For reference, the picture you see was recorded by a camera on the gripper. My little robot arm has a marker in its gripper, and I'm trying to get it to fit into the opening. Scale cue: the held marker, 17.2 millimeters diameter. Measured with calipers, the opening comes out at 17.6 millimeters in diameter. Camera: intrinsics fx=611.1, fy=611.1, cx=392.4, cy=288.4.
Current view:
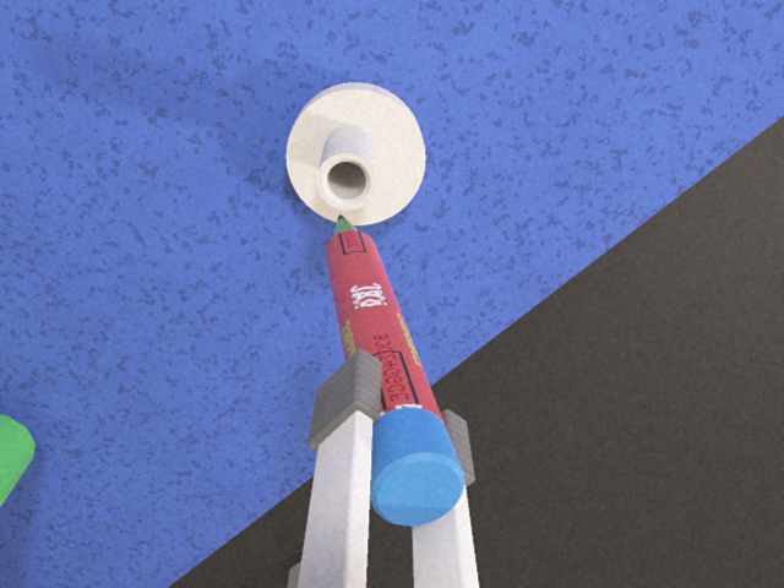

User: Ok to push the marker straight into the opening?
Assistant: Not yet. Tilt the marker's rear end 8 deg to the left and 4 deg away from the viewer, pivoting on its leading end. Shift the marker 0.09 cm to the right and 0.22 cm toward the viewer. Then slide it straight in.
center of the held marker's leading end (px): (340, 216)
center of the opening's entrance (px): (346, 182)
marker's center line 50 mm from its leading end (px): (355, 268)
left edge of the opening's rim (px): (326, 179)
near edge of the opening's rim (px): (348, 163)
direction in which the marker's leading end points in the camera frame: [-0.17, -0.44, 0.88]
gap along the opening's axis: 3.45 cm
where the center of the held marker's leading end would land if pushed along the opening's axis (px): (343, 186)
